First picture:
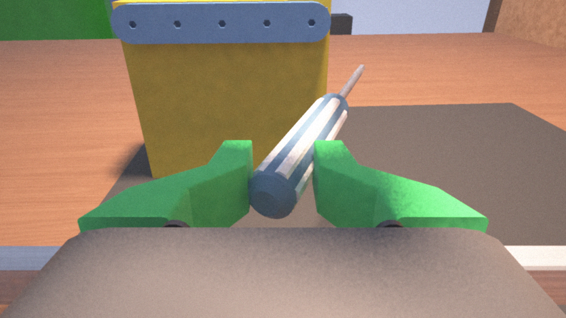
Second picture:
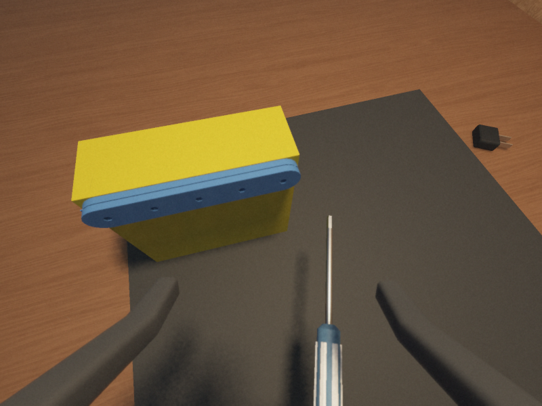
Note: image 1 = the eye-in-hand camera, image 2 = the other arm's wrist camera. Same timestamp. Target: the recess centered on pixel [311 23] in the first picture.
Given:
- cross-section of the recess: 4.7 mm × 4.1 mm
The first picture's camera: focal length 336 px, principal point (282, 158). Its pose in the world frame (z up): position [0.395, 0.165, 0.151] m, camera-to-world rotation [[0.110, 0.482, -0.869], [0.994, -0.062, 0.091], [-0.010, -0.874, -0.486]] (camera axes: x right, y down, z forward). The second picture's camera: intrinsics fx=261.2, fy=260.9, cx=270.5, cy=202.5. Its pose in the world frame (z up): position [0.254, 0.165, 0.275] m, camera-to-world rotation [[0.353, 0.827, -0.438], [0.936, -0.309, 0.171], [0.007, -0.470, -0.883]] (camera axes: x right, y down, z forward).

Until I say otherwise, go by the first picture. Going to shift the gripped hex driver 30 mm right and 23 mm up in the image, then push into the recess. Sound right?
No. That move goes the wrong way. Tilt the gripped hex driver's back end 21° right, pivoting on its tip. Shift the gripped hex driver 30 mm left and 23 mm up in the image. Then push it straight in.
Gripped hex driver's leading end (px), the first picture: (362, 67)
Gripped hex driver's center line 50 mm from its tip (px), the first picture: (345, 91)
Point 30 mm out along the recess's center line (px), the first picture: (315, 29)
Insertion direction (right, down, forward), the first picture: [0.00, -0.49, 0.87]
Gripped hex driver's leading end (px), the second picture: (329, 216)
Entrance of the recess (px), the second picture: (283, 181)
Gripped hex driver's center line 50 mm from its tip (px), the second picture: (329, 285)
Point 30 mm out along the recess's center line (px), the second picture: (296, 220)
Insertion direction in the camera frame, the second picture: [-0.25, -0.86, 0.45]
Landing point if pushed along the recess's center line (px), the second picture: (318, 189)
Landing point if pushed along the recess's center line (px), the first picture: (354, 58)
